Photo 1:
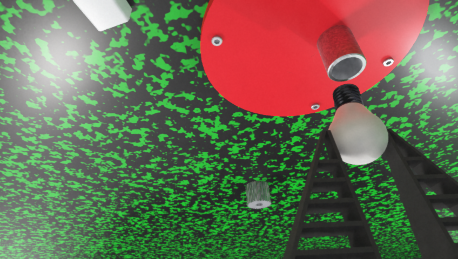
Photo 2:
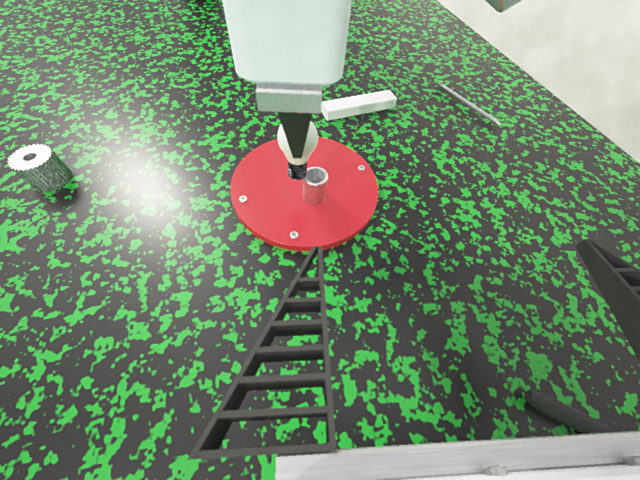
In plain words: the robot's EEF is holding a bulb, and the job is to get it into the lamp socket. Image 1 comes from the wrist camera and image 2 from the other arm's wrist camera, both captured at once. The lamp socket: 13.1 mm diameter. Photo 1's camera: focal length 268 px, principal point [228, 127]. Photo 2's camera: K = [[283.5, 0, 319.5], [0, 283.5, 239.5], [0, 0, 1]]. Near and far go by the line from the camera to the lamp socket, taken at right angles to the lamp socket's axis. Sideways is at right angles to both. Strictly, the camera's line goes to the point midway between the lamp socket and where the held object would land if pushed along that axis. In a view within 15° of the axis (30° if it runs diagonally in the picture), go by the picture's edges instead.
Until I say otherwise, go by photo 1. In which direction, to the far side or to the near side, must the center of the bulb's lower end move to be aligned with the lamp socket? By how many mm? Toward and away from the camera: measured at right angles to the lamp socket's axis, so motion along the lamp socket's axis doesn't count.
11 mm to the near side
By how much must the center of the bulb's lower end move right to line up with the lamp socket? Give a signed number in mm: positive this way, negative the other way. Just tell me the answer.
4
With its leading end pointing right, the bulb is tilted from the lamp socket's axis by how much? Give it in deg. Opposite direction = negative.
5.7
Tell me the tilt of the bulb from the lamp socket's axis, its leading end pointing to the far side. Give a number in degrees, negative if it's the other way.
5.3
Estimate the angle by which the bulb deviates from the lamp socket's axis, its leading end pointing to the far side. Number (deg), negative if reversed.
5.3
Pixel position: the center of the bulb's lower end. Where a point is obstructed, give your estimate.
[345, 92]
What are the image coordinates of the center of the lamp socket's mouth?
[347, 68]
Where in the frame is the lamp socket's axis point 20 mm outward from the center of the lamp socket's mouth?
[362, 103]
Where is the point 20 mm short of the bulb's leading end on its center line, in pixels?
[353, 125]
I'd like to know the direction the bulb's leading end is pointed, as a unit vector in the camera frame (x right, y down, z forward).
[0.09, -0.80, 0.60]
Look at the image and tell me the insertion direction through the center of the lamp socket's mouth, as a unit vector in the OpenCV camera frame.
[-0.05, -0.81, 0.58]
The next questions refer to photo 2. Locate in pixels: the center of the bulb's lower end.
[297, 175]
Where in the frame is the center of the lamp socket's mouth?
[315, 175]
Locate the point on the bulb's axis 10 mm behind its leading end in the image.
[297, 161]
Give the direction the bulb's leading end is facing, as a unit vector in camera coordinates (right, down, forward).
[-0.07, 0.63, 0.77]
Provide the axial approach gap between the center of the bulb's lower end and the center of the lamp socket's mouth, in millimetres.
3
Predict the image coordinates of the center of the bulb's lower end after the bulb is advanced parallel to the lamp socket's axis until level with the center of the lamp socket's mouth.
[297, 178]
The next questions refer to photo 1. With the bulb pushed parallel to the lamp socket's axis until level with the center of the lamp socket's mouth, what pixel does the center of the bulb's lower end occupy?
[343, 87]
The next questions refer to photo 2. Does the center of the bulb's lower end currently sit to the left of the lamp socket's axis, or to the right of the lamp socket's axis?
Left
